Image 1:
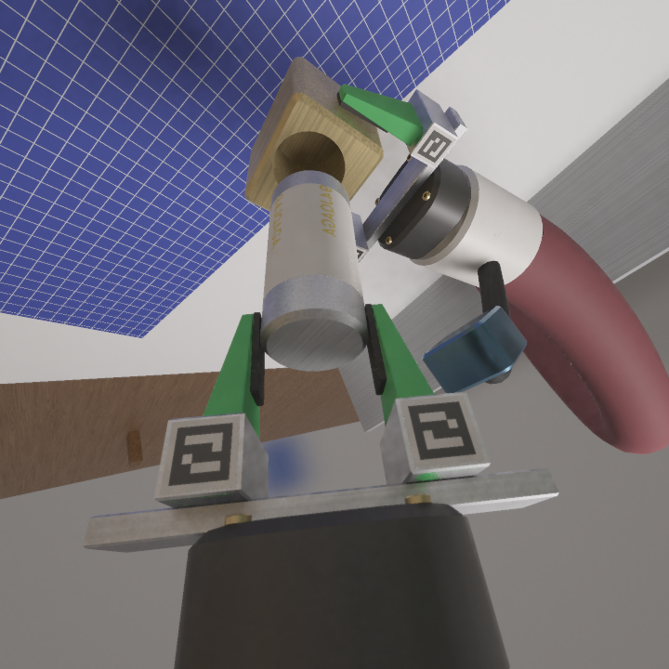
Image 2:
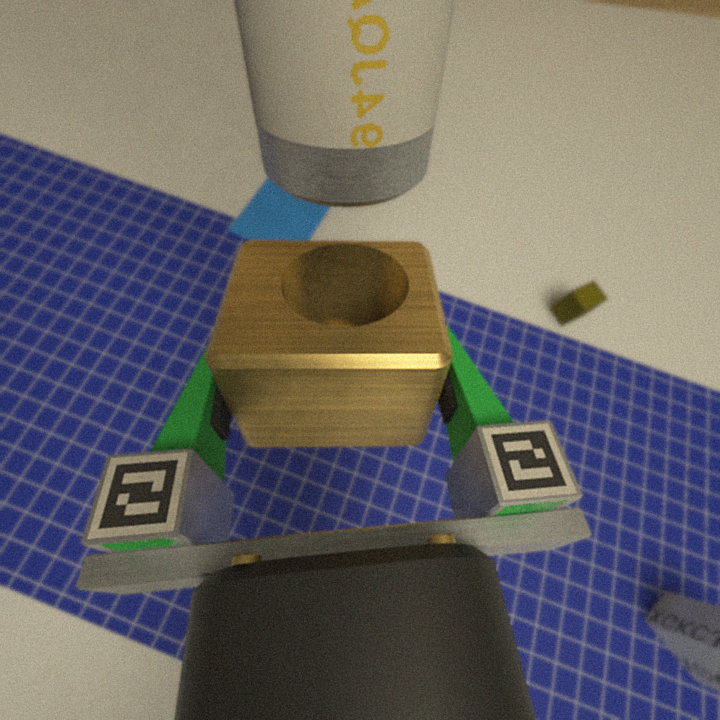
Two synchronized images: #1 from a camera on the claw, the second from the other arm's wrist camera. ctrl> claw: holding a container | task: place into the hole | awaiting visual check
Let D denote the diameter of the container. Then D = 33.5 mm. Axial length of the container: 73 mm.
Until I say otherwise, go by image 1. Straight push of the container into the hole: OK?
Yes. It's lined up and straight, so guide it straight in.
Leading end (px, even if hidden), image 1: (310, 205)
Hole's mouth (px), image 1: (309, 169)
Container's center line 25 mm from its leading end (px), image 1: (311, 244)
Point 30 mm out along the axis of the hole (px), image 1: (310, 207)
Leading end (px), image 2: (346, 170)
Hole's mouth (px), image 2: (345, 280)
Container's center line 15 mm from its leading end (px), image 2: (345, 84)
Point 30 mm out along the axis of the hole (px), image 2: (343, 166)
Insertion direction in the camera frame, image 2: [-0.02, 0.62, 0.78]
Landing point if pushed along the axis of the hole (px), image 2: (347, 280)
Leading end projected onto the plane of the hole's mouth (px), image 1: (309, 168)
